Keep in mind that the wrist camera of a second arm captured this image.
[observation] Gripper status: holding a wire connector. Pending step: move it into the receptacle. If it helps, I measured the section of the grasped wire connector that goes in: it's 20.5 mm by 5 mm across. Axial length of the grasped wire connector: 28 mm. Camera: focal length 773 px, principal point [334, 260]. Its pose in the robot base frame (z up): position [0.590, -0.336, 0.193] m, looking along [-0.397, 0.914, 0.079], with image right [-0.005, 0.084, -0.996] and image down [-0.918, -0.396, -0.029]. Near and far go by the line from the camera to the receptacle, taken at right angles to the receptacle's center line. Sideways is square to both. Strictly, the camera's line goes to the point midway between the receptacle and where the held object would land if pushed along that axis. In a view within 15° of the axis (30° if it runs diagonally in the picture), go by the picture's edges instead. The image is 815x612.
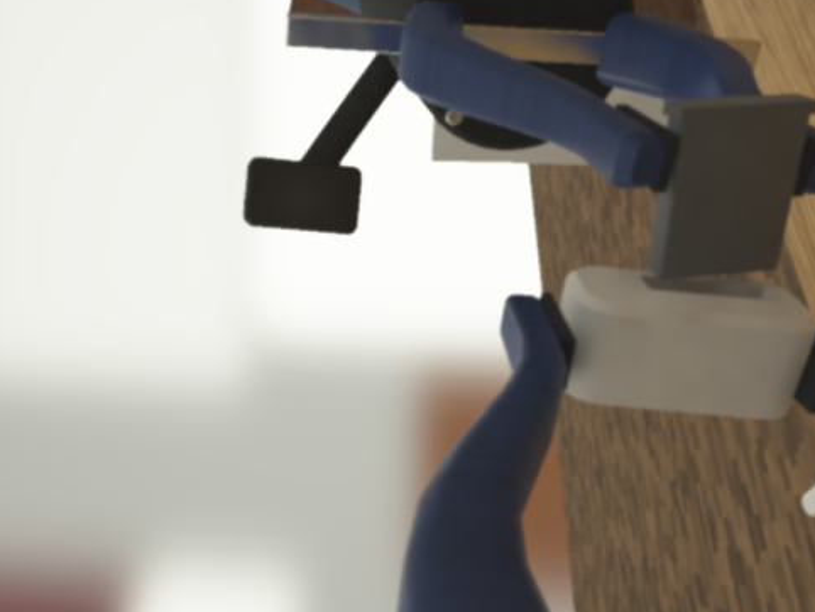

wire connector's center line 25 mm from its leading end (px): [737, 122]
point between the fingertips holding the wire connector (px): [739, 168]
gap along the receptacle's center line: 2.4 mm
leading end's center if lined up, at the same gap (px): [711, 274]
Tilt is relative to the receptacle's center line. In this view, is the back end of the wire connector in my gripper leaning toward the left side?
Yes
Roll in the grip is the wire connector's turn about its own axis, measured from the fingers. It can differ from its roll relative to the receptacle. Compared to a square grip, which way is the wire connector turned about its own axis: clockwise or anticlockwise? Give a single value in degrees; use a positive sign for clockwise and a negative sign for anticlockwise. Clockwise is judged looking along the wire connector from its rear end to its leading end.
0.0
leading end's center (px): [711, 269]
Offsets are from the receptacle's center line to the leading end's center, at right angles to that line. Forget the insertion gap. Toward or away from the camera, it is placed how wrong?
Too far away from the camera
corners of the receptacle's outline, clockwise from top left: [639, 275], [763, 286], [779, 301], [649, 289]
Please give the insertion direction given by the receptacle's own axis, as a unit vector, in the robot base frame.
[-1.00, 0.00, 0.08]
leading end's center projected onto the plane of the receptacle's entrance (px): [707, 282]
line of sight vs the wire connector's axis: 67.5 degrees
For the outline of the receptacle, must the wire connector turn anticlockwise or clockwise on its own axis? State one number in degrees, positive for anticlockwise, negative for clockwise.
-9.3
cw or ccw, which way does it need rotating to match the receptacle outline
cw
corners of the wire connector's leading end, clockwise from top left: [645, 267], [759, 258], [778, 270], [660, 279]
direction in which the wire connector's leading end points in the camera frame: [0.03, 0.92, 0.40]
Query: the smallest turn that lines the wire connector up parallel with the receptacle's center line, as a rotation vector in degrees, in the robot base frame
[0, 6, 0]
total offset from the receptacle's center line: 2.6 mm
